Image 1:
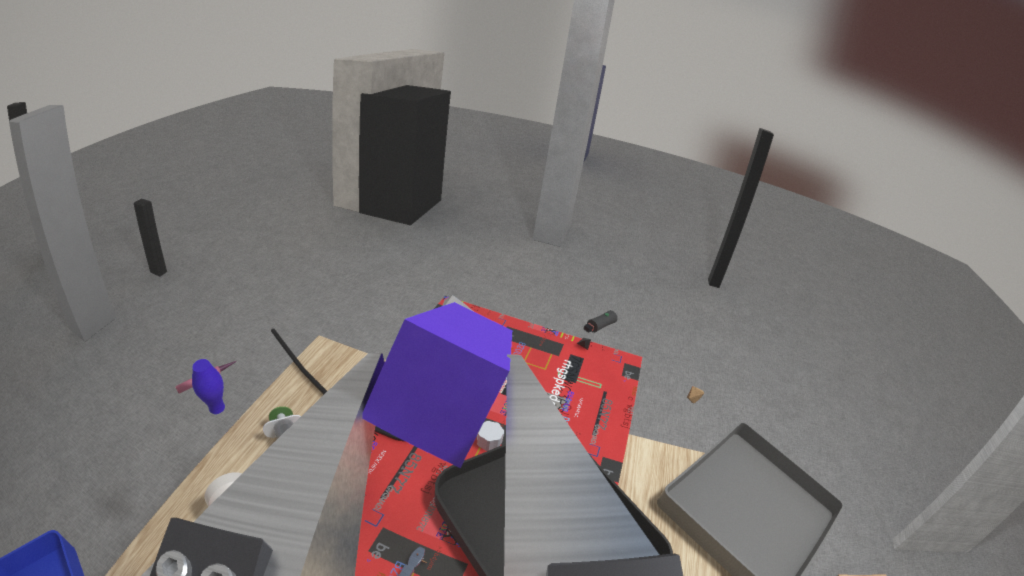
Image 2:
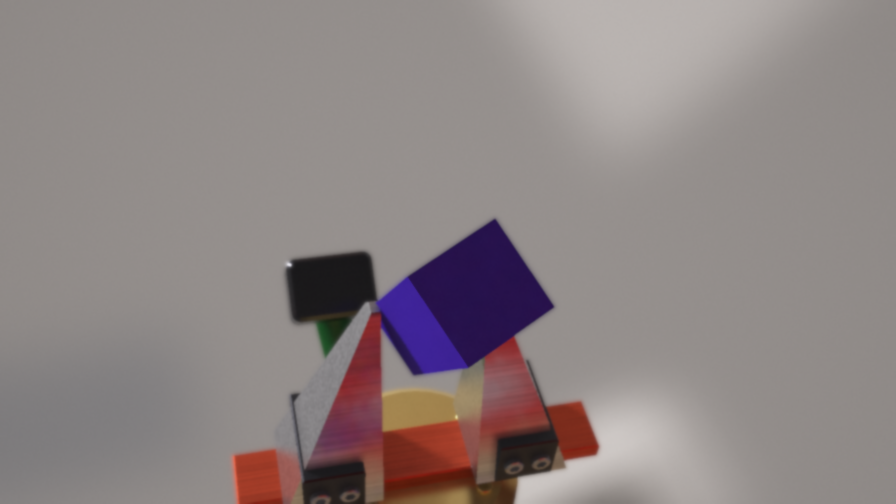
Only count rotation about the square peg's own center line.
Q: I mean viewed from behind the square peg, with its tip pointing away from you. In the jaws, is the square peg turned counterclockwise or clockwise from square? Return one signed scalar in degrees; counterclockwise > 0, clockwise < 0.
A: -26
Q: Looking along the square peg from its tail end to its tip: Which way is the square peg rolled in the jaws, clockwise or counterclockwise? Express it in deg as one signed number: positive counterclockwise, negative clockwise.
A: -26
